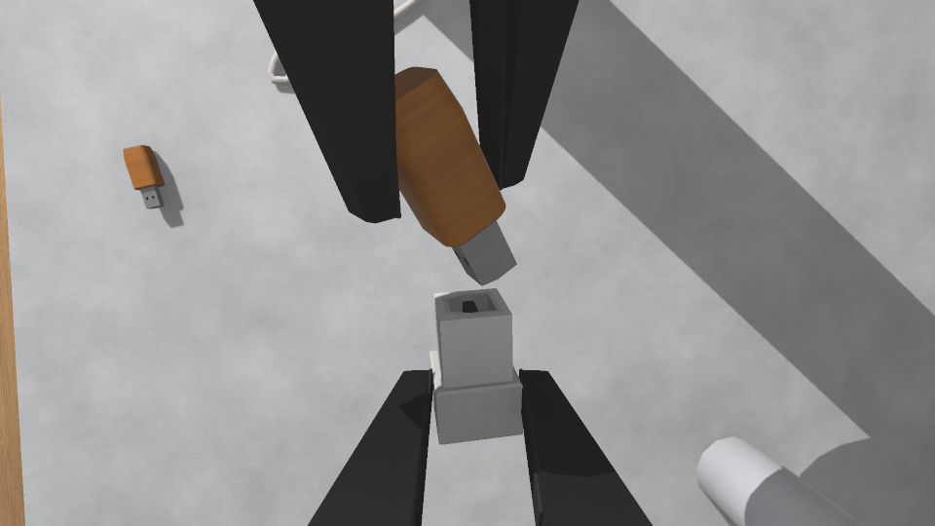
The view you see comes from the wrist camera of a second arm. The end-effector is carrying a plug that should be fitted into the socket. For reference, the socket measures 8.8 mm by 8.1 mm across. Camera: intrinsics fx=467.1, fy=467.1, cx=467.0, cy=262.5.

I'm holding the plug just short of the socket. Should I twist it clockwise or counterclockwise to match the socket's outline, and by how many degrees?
Clockwise, 18 degrees.

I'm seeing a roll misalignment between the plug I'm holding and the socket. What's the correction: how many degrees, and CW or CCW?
18° CW

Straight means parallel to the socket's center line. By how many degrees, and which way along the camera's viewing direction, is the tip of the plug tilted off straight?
22° away from the camera

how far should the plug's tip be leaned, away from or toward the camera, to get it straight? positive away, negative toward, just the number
-22°

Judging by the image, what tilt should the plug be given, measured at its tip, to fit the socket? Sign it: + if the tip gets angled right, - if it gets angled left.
-21°

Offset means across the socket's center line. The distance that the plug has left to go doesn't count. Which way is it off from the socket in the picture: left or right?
Right

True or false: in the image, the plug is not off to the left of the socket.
True

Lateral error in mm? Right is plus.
3.8 mm

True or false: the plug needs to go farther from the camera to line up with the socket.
False

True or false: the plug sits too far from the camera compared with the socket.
True

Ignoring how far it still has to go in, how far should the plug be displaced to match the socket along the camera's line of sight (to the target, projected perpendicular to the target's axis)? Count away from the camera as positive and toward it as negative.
-1.0 mm
